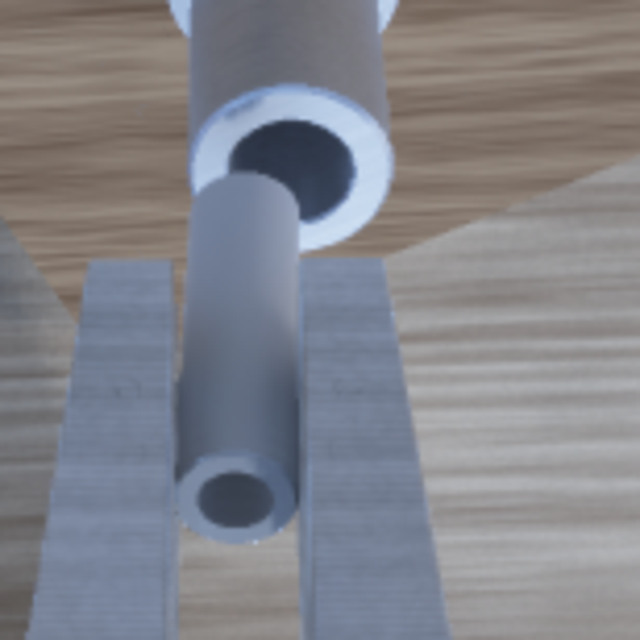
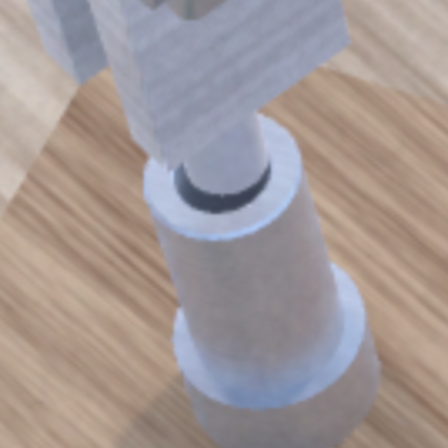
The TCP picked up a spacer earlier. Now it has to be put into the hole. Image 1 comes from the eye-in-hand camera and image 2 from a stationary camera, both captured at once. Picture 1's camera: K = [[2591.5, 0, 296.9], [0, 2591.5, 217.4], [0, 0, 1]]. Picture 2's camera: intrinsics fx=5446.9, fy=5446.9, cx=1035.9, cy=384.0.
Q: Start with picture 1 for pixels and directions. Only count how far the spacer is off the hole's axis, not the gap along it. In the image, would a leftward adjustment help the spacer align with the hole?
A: No
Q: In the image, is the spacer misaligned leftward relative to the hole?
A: Yes
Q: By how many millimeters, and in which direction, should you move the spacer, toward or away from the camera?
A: 0.7 mm away from the camera
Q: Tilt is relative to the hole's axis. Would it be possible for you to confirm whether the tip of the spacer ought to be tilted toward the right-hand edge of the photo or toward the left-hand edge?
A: It ought to be tilted toward the left-hand edge.
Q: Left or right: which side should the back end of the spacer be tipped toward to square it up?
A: Right
